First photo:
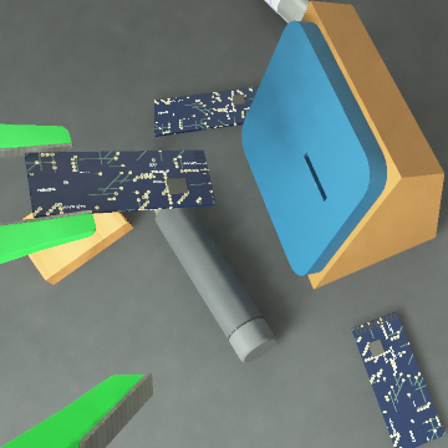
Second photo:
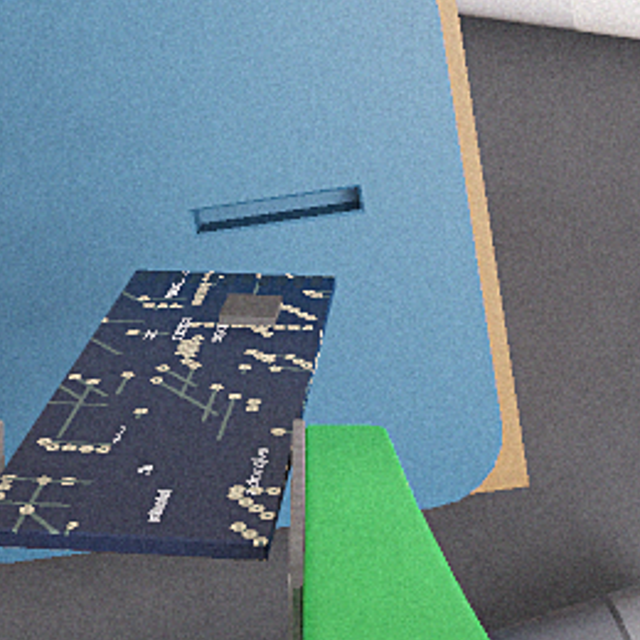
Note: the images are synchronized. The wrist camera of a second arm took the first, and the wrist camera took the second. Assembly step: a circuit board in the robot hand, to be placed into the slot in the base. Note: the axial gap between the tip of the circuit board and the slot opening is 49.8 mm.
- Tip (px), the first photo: x=209, y=177
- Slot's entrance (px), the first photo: x=314, y=176
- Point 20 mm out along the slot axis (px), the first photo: x=273, y=180
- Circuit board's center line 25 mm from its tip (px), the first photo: x=142, y=180
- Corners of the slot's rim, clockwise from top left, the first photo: x=305, y=151, x=326, y=197, x=323, y=201, x=302, y=156
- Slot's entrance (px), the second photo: x=276, y=211
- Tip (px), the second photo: x=235, y=279
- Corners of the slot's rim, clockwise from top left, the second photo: x=192, y=212, x=357, y=188, x=361, y=210, x=196, y=234
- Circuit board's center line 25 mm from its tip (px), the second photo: x=197, y=361
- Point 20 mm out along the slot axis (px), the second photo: x=266, y=251
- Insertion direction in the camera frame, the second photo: [0.05, -0.17, 0.98]
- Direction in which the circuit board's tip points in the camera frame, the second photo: [0.10, -0.18, 0.98]
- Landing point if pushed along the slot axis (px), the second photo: x=268, y=172
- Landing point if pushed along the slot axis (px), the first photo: x=319, y=167

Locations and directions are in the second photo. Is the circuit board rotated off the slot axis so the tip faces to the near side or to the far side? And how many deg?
Near side, 1°

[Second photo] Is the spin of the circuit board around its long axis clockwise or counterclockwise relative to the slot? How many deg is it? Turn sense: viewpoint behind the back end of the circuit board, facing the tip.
Clockwise, 9°

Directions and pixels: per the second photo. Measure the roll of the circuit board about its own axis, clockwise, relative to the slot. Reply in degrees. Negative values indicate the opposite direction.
9

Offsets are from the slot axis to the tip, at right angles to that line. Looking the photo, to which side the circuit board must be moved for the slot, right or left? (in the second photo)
Right

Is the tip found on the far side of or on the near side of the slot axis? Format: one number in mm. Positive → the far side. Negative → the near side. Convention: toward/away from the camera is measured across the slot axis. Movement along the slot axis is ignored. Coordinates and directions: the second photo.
-6

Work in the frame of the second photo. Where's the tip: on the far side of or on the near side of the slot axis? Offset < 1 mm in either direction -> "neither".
Near side

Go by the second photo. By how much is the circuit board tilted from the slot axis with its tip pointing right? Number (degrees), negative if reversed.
3

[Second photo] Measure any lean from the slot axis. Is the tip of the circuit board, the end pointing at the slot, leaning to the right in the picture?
Yes

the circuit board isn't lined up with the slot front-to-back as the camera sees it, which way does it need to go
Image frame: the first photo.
back, away from the camera

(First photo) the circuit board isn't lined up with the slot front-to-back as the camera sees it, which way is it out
forward, toward the camera
